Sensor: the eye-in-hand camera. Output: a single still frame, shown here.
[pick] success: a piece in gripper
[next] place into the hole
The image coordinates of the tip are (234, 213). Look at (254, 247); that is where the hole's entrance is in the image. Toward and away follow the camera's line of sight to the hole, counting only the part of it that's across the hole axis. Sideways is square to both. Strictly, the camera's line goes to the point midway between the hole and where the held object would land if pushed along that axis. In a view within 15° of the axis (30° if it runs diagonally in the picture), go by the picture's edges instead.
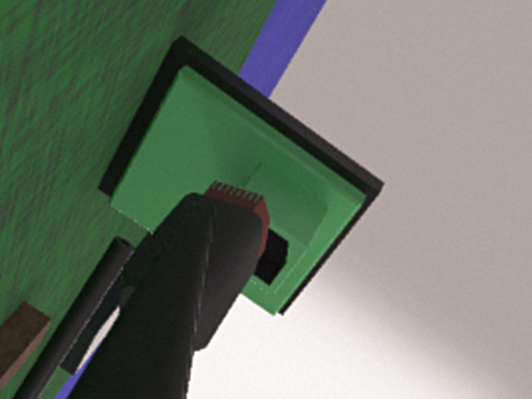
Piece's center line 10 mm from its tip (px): (220, 232)
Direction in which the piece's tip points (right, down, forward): [0.25, -0.55, 0.80]
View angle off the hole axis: 33 deg
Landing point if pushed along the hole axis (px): (241, 204)
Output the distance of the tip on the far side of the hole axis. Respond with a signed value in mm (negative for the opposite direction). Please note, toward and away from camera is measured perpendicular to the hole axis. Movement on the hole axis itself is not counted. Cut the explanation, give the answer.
-7.9
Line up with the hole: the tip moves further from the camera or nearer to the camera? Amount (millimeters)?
7.9 mm further
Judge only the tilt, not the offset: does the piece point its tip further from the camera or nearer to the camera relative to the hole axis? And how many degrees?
0 deg
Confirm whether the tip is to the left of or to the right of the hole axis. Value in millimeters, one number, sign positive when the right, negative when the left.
-8.3
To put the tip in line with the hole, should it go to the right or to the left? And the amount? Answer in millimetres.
8.3 mm right
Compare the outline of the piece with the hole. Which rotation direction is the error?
Counterclockwise
